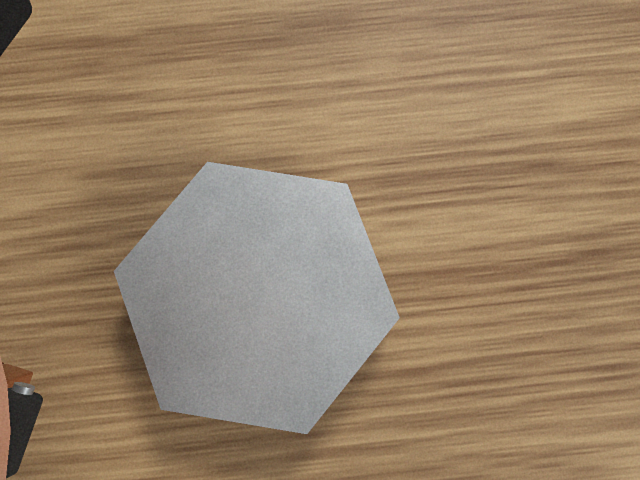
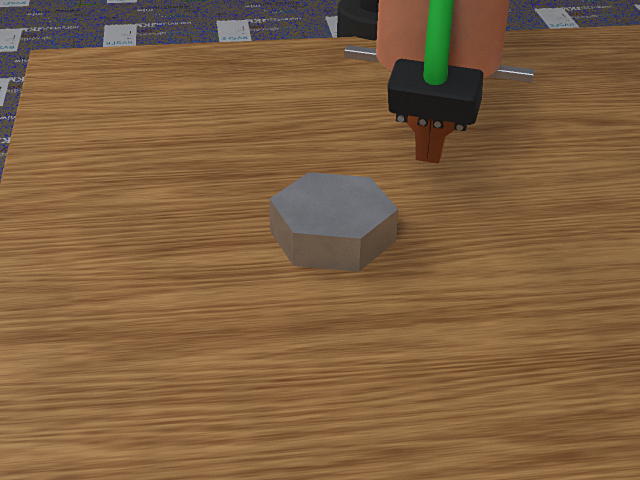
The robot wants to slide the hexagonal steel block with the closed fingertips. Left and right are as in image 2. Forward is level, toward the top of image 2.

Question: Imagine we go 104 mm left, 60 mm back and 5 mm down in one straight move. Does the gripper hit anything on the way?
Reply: No
